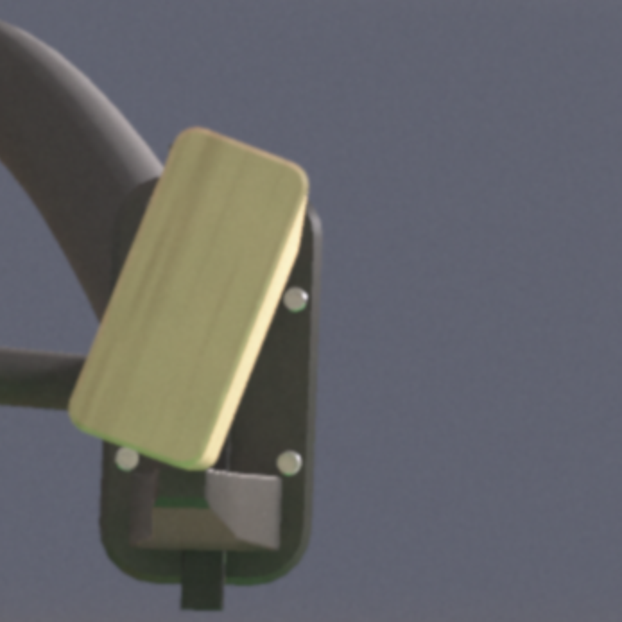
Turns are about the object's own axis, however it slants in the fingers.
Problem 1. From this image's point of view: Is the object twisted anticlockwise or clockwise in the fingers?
Clockwise
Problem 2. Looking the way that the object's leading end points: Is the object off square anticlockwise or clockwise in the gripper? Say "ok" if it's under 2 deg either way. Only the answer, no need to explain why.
Anticlockwise
